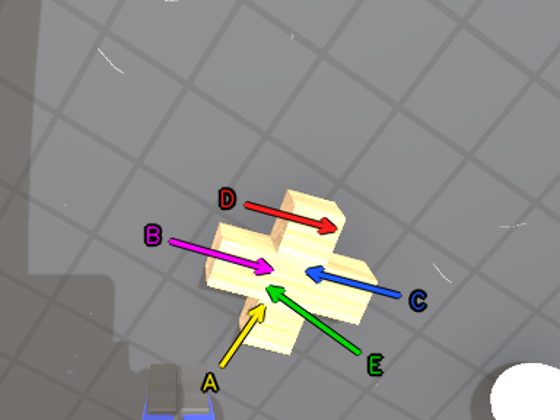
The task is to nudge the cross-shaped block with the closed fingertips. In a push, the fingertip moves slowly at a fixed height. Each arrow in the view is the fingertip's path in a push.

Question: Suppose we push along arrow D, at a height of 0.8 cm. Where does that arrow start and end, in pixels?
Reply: From (246, 205) to (333, 228)

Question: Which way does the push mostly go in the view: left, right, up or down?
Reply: right

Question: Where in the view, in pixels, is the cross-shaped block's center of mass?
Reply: (288, 273)

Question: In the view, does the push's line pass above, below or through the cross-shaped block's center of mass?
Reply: Above it

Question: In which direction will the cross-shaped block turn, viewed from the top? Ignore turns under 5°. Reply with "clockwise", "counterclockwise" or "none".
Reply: clockwise
